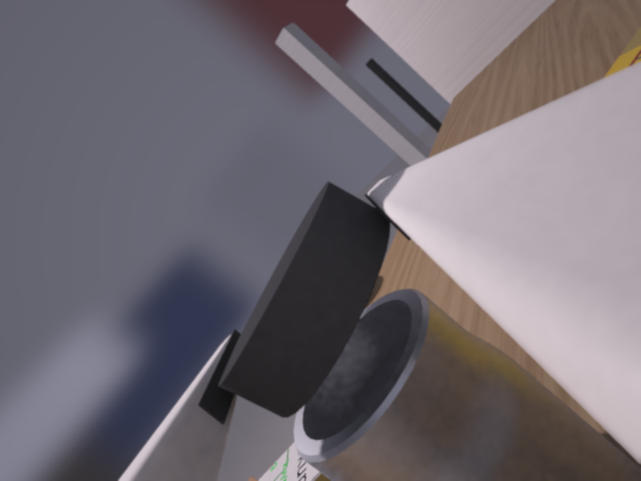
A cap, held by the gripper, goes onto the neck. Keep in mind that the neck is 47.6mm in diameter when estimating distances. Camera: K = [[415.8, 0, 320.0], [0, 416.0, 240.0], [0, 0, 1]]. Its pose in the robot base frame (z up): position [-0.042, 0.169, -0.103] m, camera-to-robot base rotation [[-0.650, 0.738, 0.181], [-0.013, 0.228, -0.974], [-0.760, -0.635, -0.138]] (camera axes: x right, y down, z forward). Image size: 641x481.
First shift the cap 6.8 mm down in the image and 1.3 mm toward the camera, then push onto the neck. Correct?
No. Swing the cap's tail end 11° up in the image and 4° toward the camera, pivoting on its leading end. Then make that move, and guide it straight on.

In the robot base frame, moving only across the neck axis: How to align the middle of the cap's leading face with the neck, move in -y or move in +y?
+y

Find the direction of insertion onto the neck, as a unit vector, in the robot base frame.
[0.00, 0.00, -1.00]

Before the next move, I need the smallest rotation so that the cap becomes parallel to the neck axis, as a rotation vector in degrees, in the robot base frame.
[0, -11, 0]

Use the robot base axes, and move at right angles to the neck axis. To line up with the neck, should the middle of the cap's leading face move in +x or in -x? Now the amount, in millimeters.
+x, 6.0 mm
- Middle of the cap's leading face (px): [331, 309]
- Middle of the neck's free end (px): [354, 363]
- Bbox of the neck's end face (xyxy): [294, 289, 422, 455]
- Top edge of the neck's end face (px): [409, 289]
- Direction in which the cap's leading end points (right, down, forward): [0.87, 0.48, 0.10]
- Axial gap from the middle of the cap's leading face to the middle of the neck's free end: 12.3 mm
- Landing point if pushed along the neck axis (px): [369, 340]
